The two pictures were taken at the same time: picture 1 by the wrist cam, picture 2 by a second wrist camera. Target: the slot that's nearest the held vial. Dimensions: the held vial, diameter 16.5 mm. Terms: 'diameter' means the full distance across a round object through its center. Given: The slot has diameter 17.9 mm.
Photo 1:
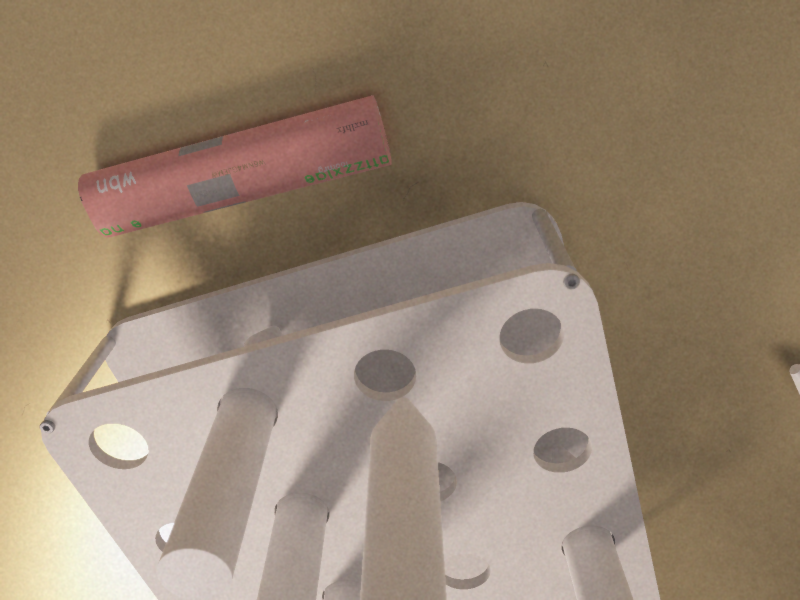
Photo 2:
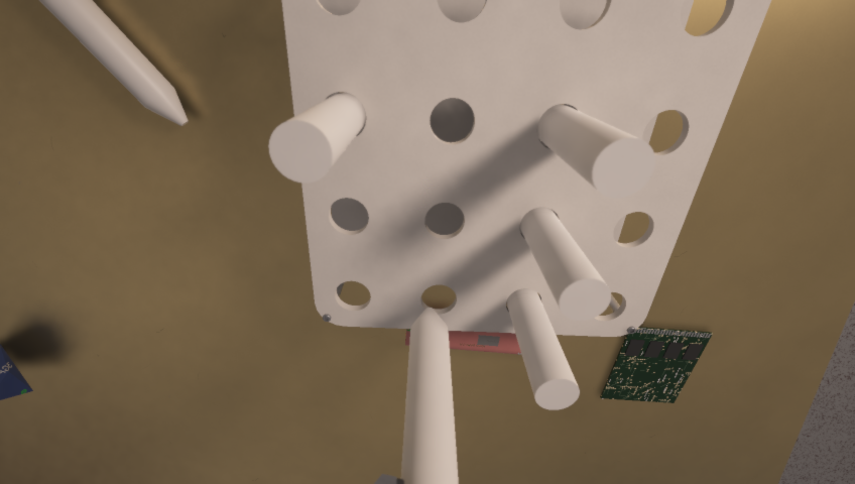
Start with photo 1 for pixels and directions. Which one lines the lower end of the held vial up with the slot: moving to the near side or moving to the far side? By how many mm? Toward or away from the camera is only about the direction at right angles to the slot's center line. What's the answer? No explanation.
0 mm

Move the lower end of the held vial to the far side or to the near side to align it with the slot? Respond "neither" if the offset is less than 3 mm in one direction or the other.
neither

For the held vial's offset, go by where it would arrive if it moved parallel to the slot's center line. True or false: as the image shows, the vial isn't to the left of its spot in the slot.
True
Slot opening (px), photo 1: [385, 375]
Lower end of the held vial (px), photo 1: [403, 403]
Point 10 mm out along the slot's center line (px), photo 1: [384, 396]
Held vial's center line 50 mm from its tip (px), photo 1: [403, 552]
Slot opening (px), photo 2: [438, 299]
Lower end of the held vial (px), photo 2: [429, 310]
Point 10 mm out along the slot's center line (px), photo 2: [439, 312]
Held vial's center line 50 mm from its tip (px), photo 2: [429, 396]
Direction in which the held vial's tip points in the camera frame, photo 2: [0.00, -0.47, 0.88]
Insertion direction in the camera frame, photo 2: [0.00, -0.47, 0.88]
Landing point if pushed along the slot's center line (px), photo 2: [429, 295]
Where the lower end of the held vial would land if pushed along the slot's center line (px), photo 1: [403, 377]

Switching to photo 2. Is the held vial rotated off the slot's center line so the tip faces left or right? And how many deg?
0 degrees

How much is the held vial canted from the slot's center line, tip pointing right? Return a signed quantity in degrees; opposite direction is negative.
0
